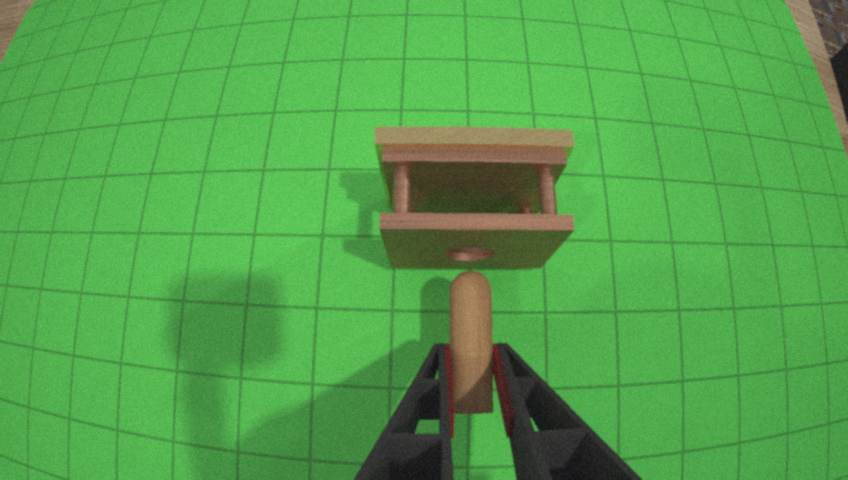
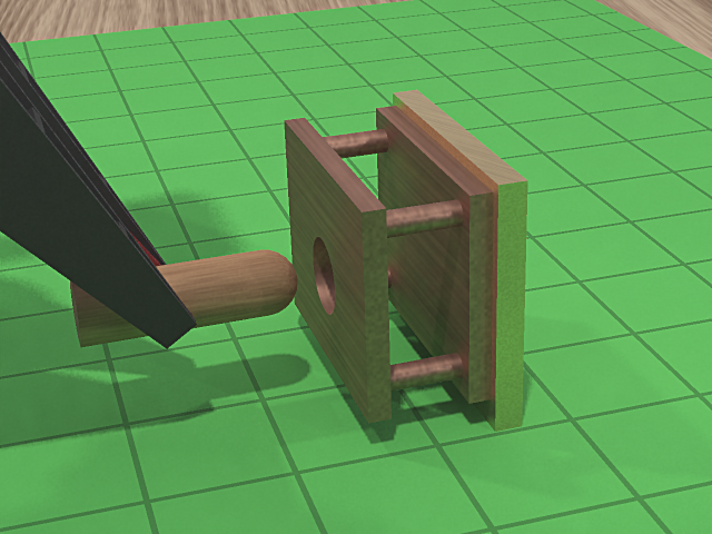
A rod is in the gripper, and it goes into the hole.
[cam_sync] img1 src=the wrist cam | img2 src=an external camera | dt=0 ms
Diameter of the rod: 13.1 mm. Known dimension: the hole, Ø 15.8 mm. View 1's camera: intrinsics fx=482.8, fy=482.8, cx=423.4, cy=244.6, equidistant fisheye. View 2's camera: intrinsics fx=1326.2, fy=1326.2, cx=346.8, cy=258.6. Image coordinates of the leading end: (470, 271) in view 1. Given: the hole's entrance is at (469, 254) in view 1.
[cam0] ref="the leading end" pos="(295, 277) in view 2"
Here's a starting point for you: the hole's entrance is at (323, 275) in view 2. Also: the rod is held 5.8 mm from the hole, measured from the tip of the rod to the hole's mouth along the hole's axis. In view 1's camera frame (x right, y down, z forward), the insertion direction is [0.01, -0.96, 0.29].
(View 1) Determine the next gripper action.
It's lined up and straight, so push it straight in.
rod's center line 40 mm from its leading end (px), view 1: (471, 401)
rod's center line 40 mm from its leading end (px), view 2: (94, 310)
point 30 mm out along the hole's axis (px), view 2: (175, 300)
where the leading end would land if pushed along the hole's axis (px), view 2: (323, 273)
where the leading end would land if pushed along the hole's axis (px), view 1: (469, 253)
